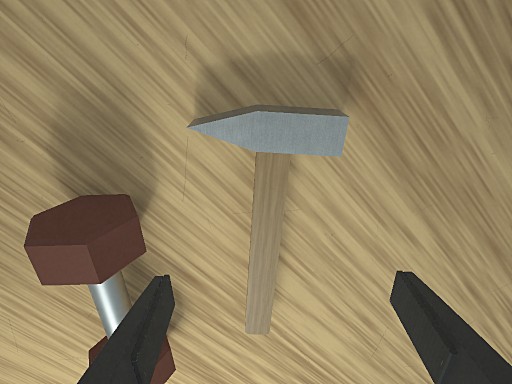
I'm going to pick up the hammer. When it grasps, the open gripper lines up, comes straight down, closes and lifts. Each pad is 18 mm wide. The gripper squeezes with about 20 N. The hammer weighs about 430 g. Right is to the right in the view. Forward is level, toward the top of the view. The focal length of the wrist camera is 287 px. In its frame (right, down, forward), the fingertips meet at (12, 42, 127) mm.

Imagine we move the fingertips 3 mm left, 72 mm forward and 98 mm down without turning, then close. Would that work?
No

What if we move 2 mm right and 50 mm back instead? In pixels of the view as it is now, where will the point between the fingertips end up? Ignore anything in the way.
(281, 360)

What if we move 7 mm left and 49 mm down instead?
(263, 226)

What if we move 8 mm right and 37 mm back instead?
(295, 343)

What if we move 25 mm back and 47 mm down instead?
(274, 262)

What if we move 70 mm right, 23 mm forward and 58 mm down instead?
(394, 186)

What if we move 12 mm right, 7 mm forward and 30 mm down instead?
(300, 235)

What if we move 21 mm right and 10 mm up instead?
(335, 305)
